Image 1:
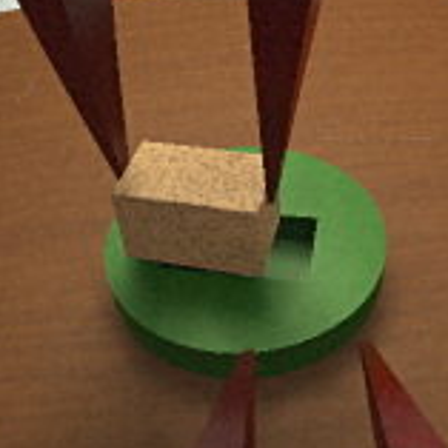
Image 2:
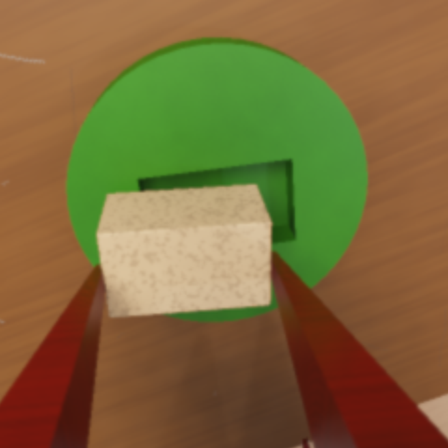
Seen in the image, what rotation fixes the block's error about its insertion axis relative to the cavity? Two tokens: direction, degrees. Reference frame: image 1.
anticlockwise 4

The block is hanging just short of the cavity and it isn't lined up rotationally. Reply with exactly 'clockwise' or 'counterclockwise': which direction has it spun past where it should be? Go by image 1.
clockwise

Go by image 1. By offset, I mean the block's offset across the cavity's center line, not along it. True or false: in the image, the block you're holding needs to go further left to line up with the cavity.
False

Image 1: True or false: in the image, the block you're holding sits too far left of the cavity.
True

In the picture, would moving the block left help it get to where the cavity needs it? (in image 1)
No
